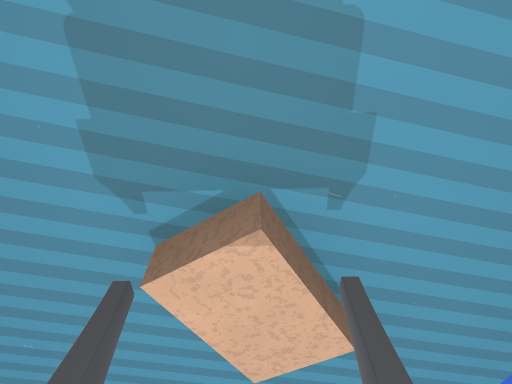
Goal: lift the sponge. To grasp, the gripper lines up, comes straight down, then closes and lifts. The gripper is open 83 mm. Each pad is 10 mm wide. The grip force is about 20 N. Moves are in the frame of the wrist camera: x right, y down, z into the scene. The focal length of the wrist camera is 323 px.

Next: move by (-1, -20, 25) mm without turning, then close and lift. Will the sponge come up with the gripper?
No
